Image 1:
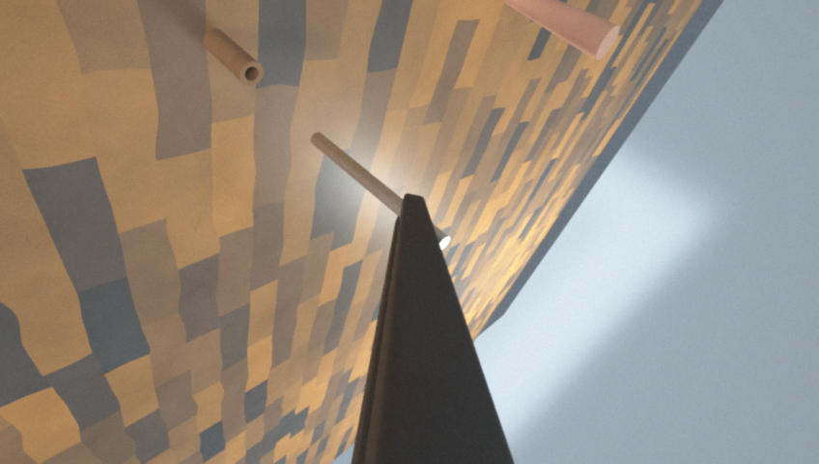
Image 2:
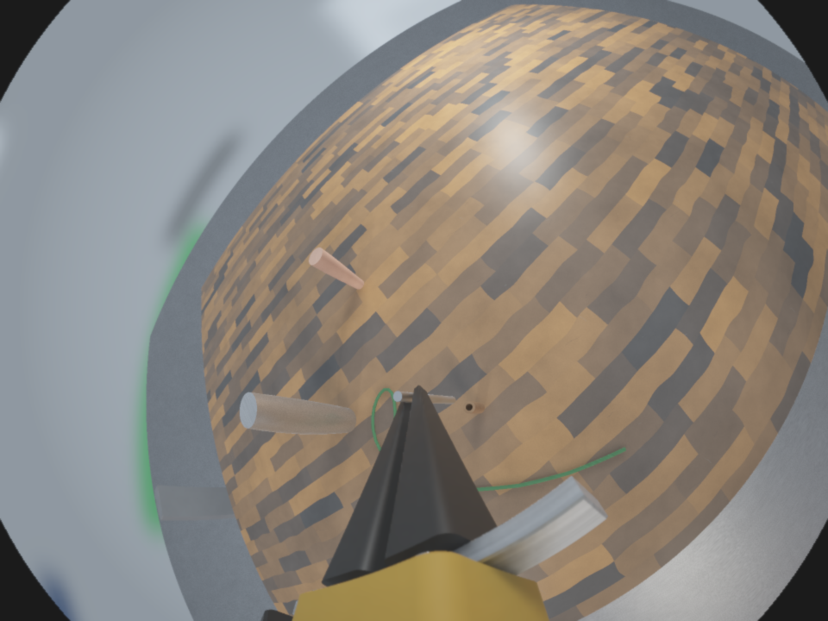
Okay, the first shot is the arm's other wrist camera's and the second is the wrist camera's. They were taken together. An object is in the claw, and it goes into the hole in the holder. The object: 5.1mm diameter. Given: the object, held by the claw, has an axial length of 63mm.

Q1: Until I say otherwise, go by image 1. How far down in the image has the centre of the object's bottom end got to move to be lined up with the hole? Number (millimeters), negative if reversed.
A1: -1.6

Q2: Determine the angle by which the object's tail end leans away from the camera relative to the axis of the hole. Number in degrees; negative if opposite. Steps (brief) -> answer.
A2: If it were straight, the object would be seen about 49° from end-on
It's seen about 47° from end-on
Its tail end leans 49 - 47 = 2° towards the camera, so its leading end points away from the camera
Final answer: -2

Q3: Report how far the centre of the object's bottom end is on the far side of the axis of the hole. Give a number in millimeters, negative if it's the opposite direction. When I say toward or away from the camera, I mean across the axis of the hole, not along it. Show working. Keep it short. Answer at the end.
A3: Image 1: leading end at (316,138), hole at (251,73)
Image 2: leading end at (452,400), hole at (469,407)
Let g be the gap along the axis, d the offset away from image 1's camera, and s the offset downward in image 1
s ≈ 1.6 mm
In image 1 it looks 29.0 mm out along the axis: 0.62 g + 0.78 d - 0.01 s = 29.0
In image 2 it looks -3.5 mm across the axis (down is positive): -1.0 d - 0.01 s = -3.5
Solving: g = 42.4 mm, d = 3.5 mm
Final answer: 3.5

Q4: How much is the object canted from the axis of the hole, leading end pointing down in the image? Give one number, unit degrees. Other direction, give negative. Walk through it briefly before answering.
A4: Leading end at (316,138)
50 mm back along its center line: (412,217)
If it were straight, that would be at (410,223)
The difference has a component of 6.1 px up in the image
At about 3.24 px/mm, that's 6.1 / 3.24 = 1.9 mm
Its tail end leans asin(1.9 / 50) = 2° that way, so its leading end points down in the image
Final answer: 2
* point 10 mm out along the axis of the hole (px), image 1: (265,86)
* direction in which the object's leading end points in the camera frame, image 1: [-0.69, -0.58, 0.44]
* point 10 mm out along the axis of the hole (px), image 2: (465,406)
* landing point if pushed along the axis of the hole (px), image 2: (471,402)
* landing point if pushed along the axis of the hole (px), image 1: (254,82)
